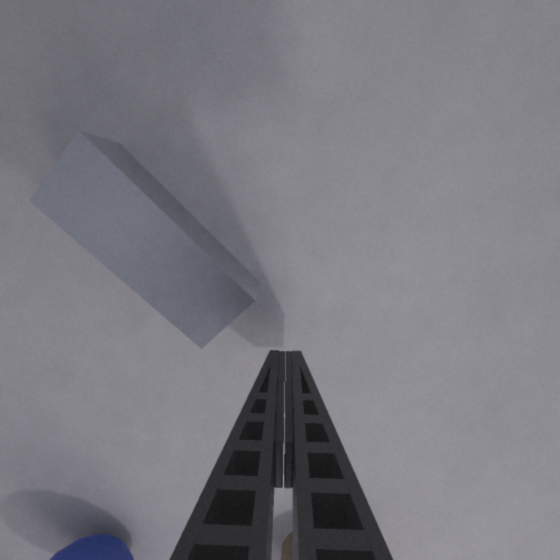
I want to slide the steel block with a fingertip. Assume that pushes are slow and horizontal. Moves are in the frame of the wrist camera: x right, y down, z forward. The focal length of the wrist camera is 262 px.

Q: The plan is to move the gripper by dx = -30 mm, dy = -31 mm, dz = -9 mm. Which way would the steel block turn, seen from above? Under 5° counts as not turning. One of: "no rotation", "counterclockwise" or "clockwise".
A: no rotation
